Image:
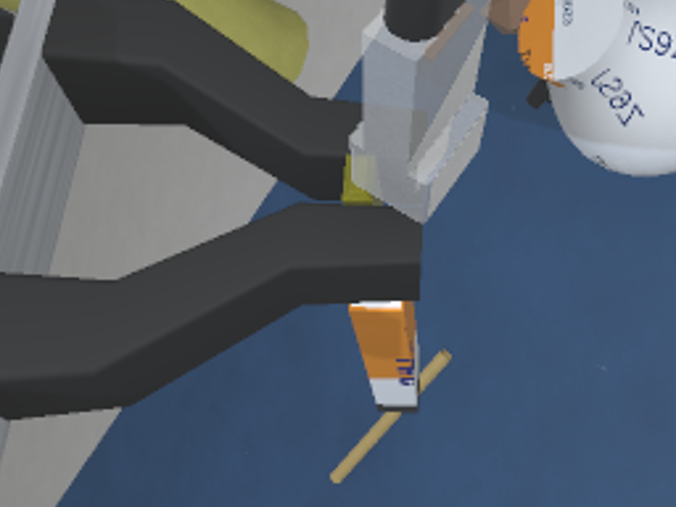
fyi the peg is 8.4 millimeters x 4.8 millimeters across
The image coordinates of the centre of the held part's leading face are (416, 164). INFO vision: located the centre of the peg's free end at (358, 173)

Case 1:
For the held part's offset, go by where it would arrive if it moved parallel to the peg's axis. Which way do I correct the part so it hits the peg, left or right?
left
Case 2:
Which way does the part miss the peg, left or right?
right
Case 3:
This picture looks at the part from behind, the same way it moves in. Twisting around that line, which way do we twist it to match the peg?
Counterclockwise.
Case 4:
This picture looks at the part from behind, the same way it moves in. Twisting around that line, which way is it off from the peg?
Clockwise.
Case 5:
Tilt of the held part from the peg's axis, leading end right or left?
Left
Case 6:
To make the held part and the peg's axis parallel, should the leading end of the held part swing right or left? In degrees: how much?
Right, 5°
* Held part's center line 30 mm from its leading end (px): (428, 38)
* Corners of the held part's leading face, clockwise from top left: (409, 106), (481, 146), (423, 226), (349, 182)
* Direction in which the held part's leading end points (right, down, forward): [-0.04, 0.43, 0.90]
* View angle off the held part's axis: 31°
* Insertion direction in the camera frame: [0.05, 0.43, 0.90]
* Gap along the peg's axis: 2 mm
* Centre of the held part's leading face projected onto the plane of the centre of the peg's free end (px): (416, 171)
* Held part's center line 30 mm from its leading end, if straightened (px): (407, 39)
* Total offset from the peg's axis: 9 mm
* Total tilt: 5°
